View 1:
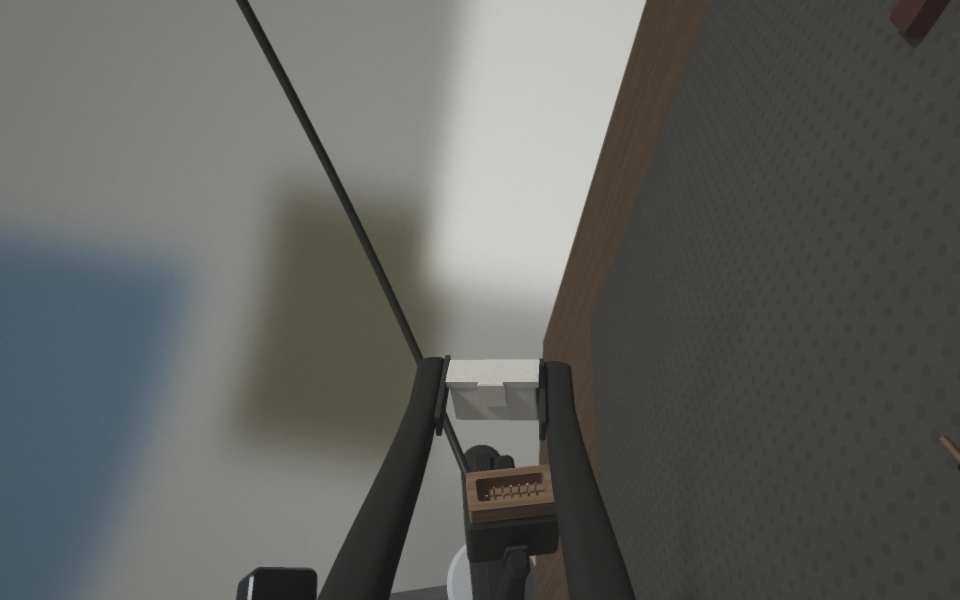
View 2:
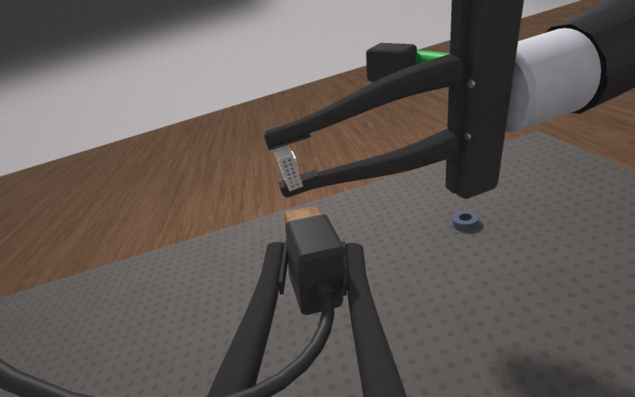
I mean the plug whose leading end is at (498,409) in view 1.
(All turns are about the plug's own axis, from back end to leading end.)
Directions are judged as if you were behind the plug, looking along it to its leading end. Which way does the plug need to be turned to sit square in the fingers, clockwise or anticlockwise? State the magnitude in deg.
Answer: 3 degrees anticlockwise
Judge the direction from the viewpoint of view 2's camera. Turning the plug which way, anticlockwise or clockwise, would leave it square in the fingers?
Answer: Clockwise
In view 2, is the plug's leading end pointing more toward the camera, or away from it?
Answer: Toward
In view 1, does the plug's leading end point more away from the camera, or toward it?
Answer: Away
